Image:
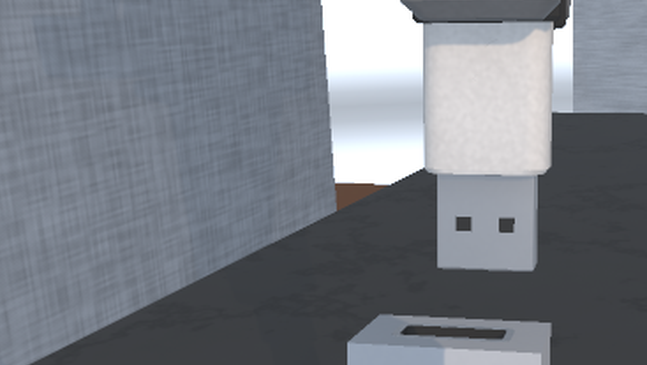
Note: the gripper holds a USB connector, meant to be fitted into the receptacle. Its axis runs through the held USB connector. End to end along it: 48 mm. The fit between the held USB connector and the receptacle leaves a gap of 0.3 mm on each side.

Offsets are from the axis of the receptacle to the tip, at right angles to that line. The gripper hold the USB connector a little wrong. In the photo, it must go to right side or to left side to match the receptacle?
Left side

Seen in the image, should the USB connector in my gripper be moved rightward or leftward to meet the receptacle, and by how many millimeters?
Leftward, 4 mm

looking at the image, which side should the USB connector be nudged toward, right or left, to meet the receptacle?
left

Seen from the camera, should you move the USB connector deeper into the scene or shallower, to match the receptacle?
Shallower

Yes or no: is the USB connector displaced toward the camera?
No
